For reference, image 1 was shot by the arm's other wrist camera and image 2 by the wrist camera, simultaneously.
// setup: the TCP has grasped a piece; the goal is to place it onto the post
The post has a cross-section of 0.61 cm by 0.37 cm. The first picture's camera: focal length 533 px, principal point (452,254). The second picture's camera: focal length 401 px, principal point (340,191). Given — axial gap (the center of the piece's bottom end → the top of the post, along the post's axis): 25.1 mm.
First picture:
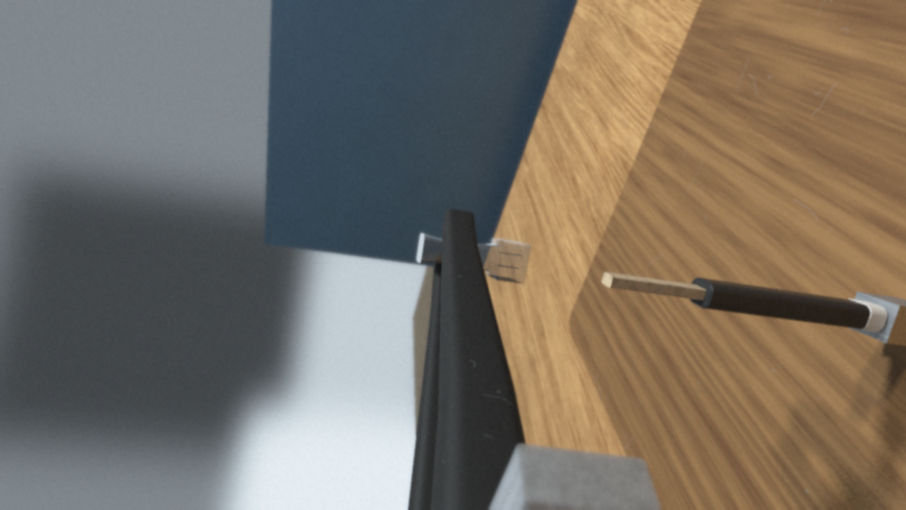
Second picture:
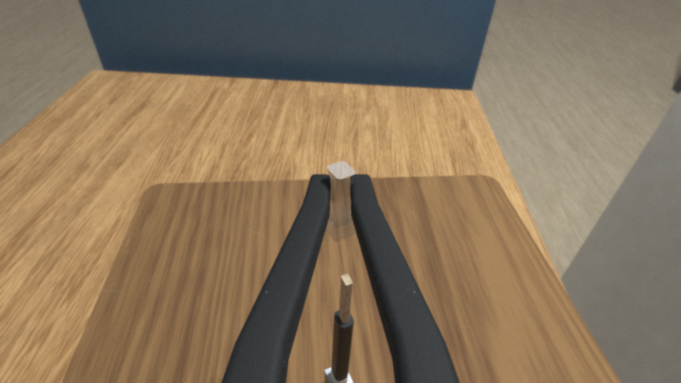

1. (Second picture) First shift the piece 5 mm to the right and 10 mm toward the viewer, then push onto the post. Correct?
No. Twist the piece 7 degrees clockwise, as seen from its rear end. Then make that move, and push it straight on.
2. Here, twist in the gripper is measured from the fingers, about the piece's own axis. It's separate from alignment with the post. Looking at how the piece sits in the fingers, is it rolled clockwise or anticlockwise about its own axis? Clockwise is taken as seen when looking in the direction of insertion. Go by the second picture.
anticlockwise
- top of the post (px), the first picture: (607,279)
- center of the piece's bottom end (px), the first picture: (520,262)
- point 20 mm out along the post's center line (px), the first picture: (547,271)
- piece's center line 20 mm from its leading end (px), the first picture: (460,253)
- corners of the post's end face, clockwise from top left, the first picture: (604,271), (613,276), (610,288), (601,282)
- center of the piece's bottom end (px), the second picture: (338,227)
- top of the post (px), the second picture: (346,279)
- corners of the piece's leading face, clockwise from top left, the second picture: (318,222), (341,213), (358,233), (335,243)
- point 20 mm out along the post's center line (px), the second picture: (349,251)
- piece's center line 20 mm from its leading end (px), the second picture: (340,194)
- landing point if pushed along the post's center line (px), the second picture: (336,262)
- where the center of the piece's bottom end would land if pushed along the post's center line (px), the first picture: (591,272)
